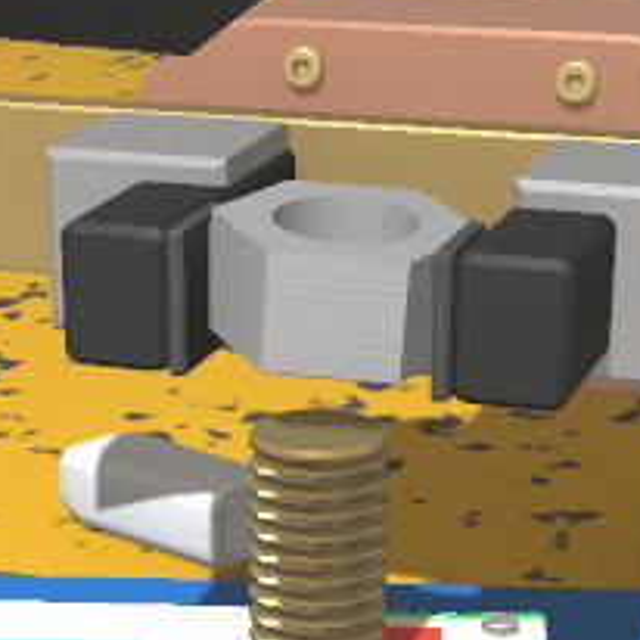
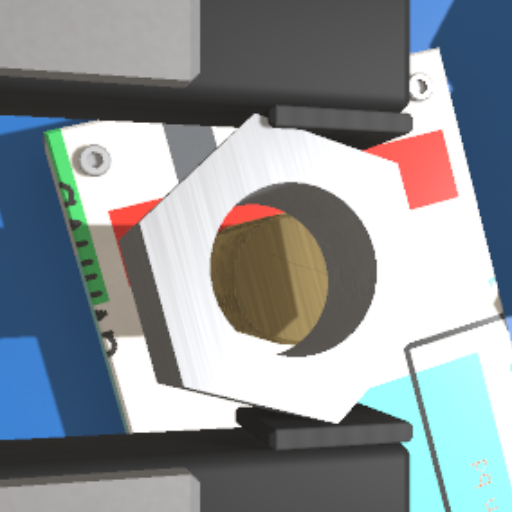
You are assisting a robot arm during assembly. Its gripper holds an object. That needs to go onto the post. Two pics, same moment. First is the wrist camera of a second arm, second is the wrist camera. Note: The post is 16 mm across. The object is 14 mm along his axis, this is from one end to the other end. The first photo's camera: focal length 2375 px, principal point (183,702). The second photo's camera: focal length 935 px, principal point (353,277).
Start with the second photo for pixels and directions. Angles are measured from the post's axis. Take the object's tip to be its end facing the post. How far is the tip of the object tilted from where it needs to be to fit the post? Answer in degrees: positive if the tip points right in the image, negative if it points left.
-2.7°
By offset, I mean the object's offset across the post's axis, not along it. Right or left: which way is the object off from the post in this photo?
It's off to the left.
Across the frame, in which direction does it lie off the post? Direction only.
left
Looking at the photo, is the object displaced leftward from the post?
Yes
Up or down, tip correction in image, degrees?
Up 4.7°
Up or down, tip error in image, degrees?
Down 4.7°
